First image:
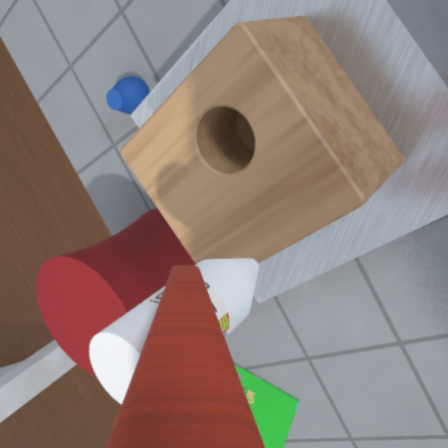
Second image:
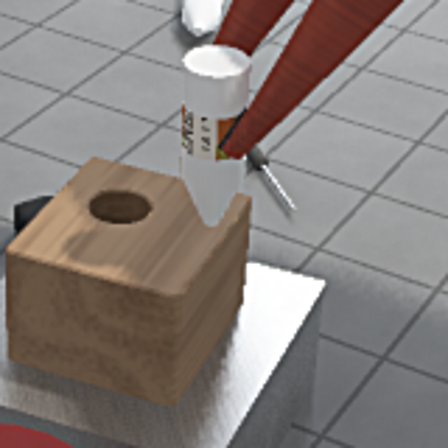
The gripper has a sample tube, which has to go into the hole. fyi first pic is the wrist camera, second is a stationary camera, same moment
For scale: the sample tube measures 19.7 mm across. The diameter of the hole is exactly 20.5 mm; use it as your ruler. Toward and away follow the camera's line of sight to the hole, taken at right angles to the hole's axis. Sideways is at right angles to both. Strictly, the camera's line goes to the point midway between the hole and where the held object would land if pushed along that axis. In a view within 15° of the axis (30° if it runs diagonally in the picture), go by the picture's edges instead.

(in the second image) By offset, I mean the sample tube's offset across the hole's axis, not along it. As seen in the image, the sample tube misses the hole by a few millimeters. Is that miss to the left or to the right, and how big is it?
To the right, 29.4 mm

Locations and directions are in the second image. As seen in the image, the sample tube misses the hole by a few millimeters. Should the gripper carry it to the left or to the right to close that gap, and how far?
To the left, 29.4 mm

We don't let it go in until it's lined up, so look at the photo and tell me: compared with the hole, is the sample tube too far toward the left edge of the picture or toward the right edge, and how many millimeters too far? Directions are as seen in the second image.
Toward the right edge, 29.4 mm

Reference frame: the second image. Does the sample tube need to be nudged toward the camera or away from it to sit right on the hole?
Away from it
